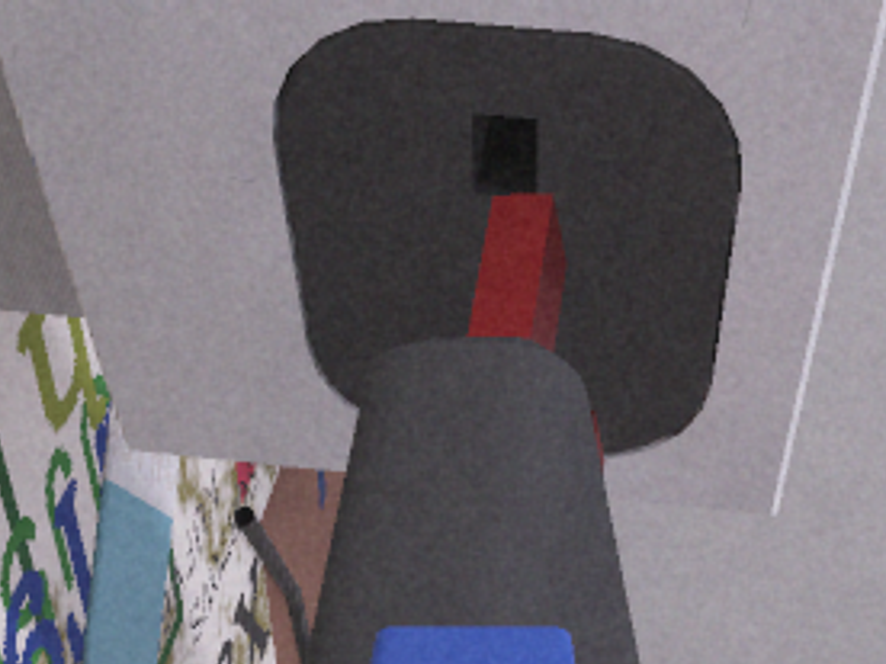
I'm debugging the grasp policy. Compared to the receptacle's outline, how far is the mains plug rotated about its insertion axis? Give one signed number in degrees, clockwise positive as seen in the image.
-9°

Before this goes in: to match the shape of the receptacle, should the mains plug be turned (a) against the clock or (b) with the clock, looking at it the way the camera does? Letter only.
b

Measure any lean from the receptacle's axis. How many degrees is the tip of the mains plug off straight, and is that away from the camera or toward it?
4°, toward the camera

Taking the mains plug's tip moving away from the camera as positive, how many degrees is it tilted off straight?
-4°

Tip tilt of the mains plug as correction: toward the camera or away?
As correction, the tip should be tilted 4° away from the camera.

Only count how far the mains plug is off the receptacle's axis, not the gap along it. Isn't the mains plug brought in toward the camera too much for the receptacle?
Yes

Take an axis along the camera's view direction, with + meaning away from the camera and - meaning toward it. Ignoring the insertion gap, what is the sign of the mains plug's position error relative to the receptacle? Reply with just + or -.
-

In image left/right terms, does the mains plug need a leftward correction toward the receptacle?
Yes

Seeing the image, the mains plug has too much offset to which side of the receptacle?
The right

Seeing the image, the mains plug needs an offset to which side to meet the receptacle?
The left
